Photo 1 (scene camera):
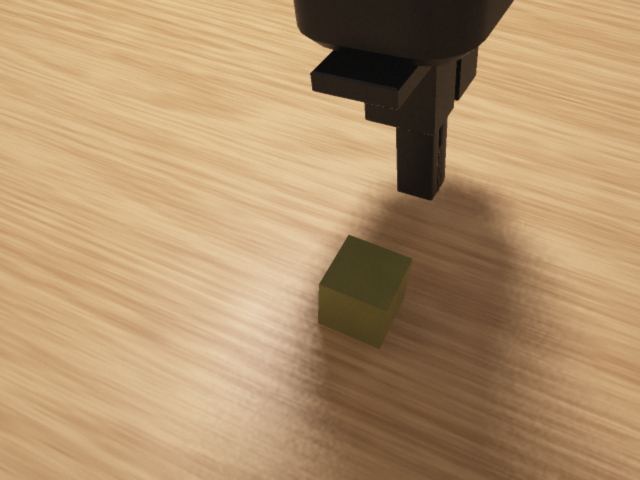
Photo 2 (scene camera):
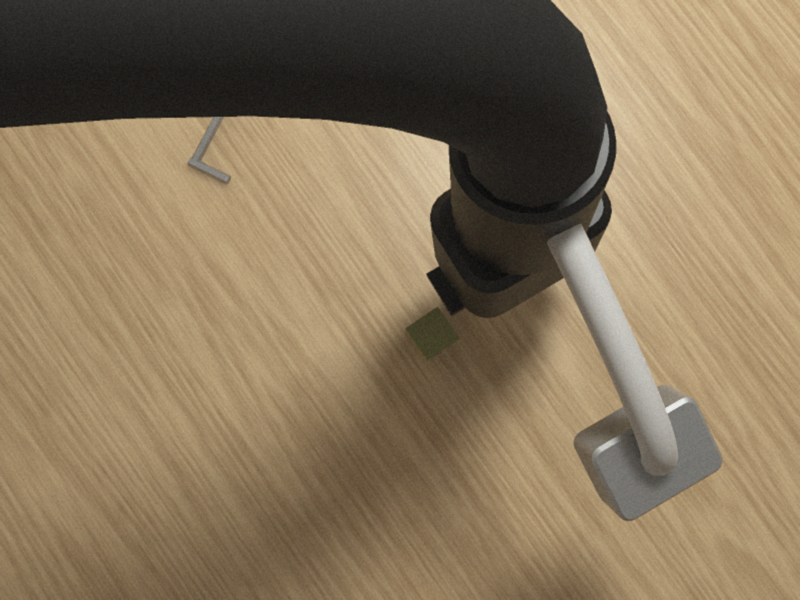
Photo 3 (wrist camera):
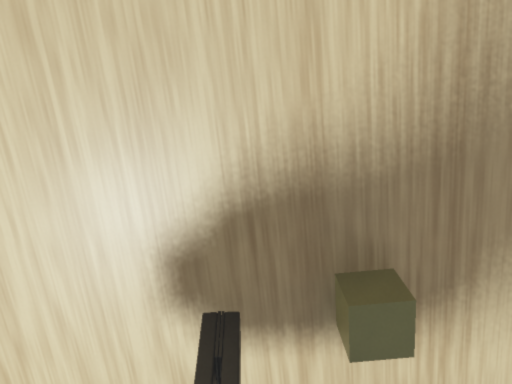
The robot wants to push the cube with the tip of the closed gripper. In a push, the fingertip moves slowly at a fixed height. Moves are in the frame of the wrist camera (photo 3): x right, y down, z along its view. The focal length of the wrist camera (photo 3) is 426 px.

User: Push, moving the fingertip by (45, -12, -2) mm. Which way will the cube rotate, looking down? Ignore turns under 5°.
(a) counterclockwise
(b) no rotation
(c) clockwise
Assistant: c

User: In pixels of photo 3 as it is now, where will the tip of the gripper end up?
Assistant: (355, 293)

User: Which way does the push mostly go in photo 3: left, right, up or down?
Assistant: right

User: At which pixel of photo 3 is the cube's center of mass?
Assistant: (372, 313)

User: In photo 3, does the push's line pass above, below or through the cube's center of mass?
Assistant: Above it
